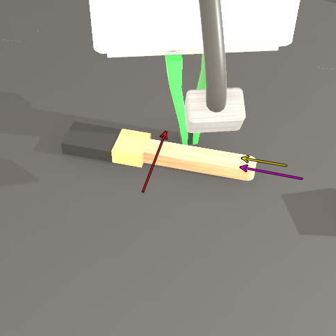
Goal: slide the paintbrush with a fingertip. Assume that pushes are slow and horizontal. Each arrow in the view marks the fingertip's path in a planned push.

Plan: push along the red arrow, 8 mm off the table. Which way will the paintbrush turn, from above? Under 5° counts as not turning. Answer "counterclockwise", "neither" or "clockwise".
counterclockwise
